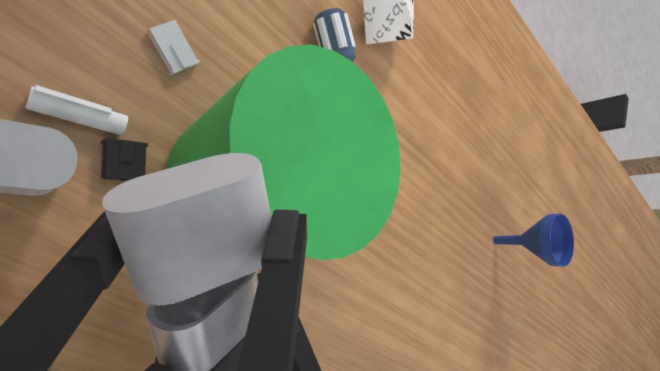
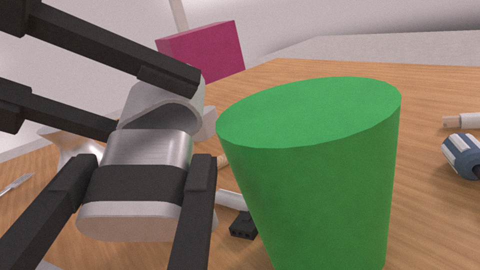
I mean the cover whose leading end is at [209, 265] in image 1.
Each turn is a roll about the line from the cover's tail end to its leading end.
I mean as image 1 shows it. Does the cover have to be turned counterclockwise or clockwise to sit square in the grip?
Clockwise

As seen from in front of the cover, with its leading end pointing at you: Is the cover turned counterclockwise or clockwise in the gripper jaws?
Clockwise

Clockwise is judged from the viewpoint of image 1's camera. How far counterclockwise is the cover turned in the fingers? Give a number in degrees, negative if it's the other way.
30

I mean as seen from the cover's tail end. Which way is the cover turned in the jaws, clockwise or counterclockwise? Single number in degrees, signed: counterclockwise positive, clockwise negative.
30
